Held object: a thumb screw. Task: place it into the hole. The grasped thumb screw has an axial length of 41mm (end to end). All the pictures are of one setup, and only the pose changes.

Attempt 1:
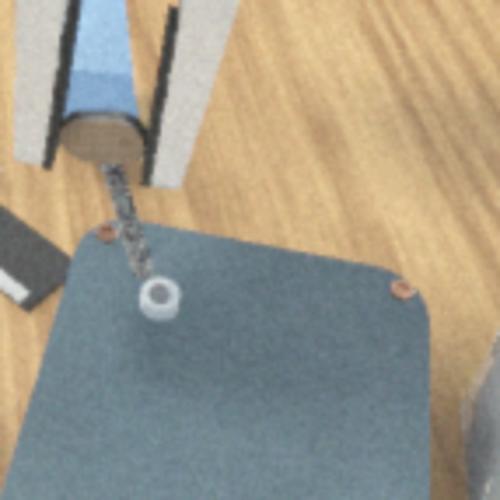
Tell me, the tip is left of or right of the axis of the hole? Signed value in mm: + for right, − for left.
-3.3

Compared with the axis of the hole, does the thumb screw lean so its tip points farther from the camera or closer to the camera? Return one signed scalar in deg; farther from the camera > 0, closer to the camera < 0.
-1

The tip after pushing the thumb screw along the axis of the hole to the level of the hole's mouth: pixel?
[142, 292]

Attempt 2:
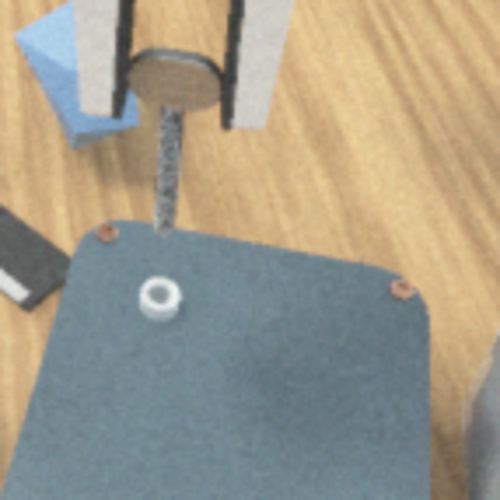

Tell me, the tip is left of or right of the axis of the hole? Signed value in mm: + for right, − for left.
-0.2

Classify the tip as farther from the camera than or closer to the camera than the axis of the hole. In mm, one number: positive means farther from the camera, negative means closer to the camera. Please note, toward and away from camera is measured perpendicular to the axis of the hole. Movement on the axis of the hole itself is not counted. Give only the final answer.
-3.4

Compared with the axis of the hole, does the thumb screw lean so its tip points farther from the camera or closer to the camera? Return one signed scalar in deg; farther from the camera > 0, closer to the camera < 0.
0

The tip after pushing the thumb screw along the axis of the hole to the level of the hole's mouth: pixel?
[157, 308]

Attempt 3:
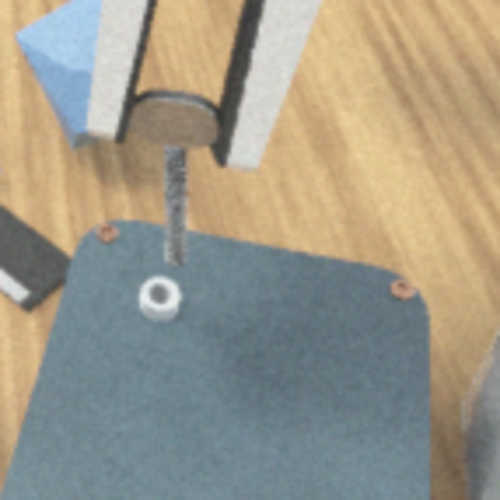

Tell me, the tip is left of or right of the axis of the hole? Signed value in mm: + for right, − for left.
2.6

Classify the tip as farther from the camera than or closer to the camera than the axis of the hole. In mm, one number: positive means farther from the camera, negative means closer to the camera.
-0.8

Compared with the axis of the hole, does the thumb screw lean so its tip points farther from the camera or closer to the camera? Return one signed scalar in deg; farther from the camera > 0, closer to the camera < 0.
0

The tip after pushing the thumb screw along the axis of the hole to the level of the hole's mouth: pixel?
[173, 298]

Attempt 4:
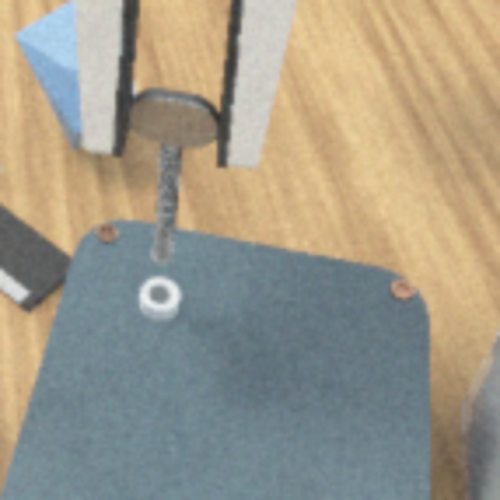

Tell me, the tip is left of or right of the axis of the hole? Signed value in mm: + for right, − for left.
0.0

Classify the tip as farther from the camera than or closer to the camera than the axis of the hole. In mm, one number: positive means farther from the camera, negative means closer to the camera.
0.0

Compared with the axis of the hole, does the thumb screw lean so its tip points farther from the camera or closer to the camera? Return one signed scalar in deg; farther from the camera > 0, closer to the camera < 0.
0

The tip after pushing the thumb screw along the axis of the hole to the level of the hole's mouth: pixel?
[160, 293]

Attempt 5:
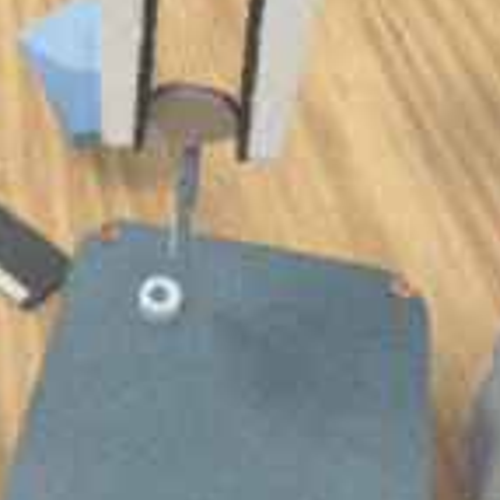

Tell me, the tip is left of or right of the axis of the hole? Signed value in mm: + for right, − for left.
3.2

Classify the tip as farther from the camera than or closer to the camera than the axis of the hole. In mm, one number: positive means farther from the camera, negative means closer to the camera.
0.8

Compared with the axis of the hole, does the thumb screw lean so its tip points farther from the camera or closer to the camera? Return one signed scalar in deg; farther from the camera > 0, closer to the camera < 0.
0

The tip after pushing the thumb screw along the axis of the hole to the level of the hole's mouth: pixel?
[176, 292]

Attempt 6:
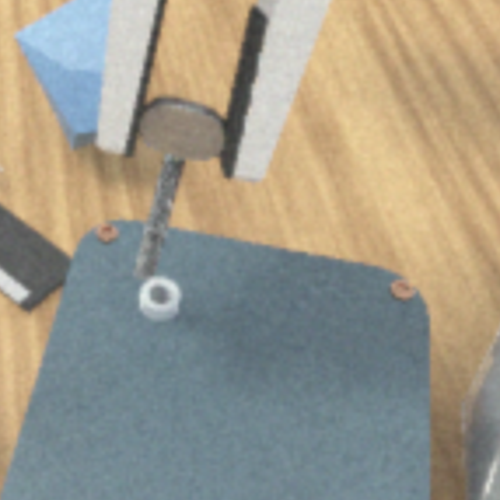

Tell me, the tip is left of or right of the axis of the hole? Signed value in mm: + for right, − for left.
-3.4

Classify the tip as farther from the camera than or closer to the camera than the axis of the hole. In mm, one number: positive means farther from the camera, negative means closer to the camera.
0.0

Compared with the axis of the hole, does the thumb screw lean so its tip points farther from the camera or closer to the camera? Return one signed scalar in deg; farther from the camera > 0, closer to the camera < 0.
-7

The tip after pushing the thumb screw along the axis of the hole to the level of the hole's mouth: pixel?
[142, 291]
